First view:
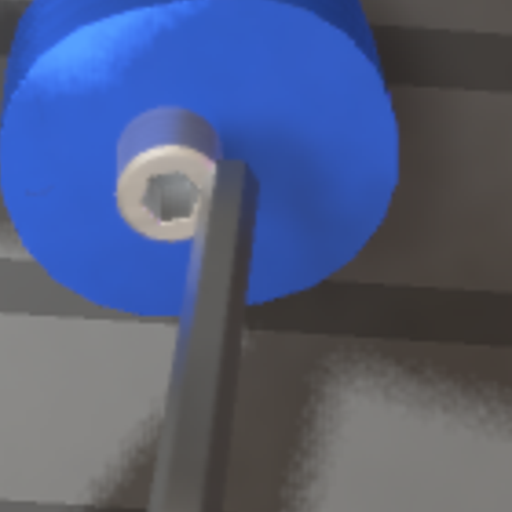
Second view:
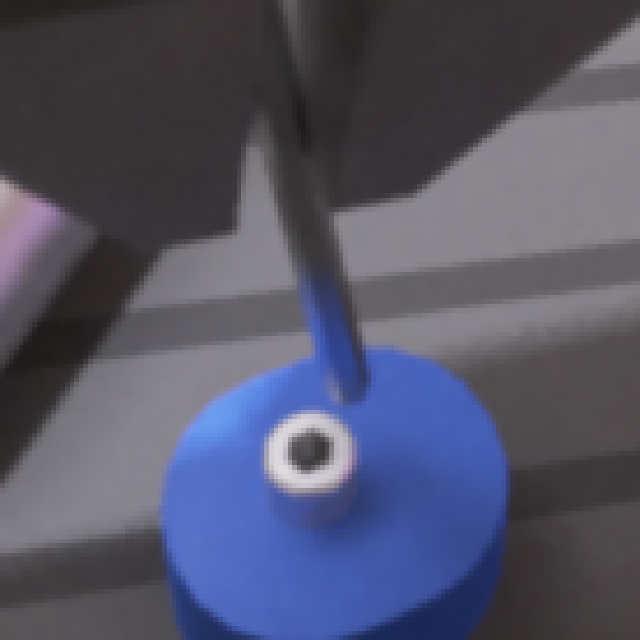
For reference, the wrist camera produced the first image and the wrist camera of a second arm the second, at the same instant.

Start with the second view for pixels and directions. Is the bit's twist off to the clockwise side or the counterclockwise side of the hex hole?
clockwise

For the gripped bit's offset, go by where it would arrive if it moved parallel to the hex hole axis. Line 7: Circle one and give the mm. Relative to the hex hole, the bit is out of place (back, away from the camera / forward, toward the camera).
Back, away from the camera, 4 mm

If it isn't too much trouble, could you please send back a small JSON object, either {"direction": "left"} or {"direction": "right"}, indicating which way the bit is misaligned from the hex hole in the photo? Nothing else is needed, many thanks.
{"direction": "right"}

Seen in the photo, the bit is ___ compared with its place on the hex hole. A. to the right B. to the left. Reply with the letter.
A

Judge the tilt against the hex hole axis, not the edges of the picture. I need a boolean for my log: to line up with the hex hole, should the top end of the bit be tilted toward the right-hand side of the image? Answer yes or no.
yes

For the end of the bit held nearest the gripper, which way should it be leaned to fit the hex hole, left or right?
right

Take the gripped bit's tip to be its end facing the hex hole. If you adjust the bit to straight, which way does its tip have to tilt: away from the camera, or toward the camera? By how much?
Toward the camera, 3 degrees

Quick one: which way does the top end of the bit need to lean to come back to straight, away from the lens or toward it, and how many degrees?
Away from the lens, 3°
